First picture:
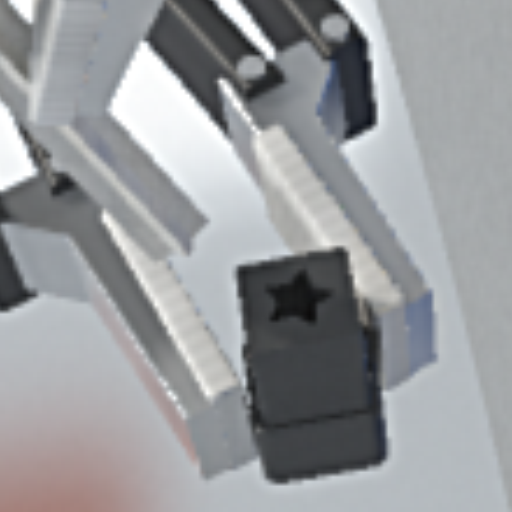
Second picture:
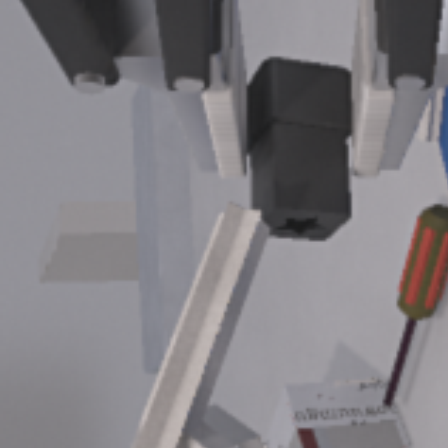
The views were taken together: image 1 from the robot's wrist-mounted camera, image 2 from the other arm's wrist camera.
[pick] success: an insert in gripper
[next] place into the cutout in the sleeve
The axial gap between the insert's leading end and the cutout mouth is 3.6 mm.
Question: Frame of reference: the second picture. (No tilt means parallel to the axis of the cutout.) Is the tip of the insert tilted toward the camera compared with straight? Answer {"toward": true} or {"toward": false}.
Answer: {"toward": false}

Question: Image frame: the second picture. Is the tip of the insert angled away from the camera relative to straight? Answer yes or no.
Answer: yes

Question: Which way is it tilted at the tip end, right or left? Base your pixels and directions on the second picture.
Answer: right

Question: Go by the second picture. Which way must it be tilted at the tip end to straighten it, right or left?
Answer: left

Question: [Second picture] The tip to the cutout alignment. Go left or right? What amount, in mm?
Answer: right, 9.9 mm

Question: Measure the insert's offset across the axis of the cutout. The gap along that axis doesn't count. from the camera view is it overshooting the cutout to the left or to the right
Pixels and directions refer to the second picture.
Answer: to the left

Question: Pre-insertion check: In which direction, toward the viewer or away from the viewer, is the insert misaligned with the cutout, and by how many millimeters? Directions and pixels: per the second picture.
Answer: Toward the viewer, 15.2 mm

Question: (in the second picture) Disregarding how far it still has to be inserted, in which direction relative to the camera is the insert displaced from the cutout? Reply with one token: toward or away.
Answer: toward

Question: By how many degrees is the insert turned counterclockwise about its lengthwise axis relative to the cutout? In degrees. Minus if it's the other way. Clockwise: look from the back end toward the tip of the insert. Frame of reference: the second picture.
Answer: 0
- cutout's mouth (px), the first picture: (297, 298)
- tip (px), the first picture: (179, 237)
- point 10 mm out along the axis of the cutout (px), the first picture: (288, 250)
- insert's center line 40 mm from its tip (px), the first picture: (11, 56)
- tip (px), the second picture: (245, 215)
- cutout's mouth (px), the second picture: (300, 225)
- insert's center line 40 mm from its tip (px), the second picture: (166, 429)
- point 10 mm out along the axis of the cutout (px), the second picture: (302, 276)
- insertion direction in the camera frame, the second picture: [-0.02, -0.94, 0.34]
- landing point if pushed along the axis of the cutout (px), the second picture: (245, 196)
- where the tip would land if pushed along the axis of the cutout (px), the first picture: (184, 253)

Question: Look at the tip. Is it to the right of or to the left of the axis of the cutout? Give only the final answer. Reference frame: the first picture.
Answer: left

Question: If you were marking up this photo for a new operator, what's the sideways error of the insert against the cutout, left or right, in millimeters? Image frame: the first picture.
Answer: Left, 13.6 mm

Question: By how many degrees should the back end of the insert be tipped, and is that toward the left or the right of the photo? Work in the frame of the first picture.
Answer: 20°, toward the right.

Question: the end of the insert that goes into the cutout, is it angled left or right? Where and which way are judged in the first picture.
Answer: right
